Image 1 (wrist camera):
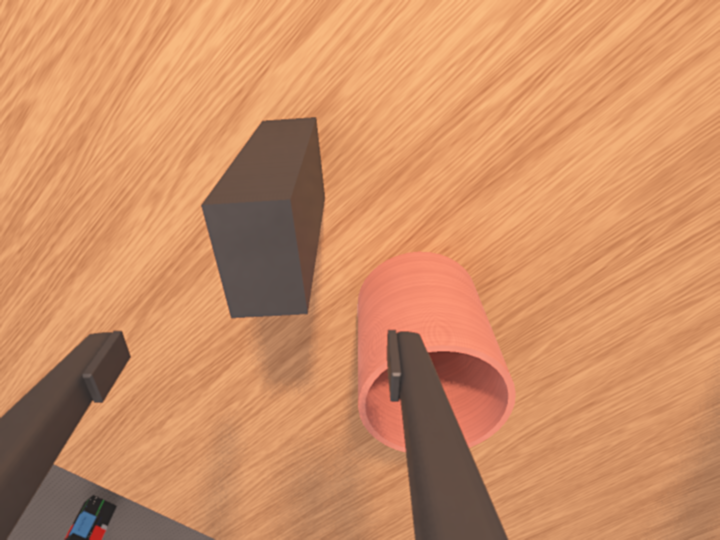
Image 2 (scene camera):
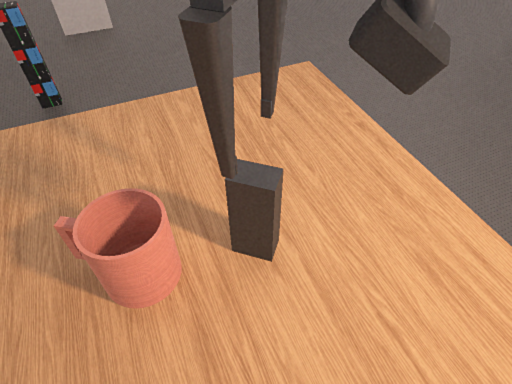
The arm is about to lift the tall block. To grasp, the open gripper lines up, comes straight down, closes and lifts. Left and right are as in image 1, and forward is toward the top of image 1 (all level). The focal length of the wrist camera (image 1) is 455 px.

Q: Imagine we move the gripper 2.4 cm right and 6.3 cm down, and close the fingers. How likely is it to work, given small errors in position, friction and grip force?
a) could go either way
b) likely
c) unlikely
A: c
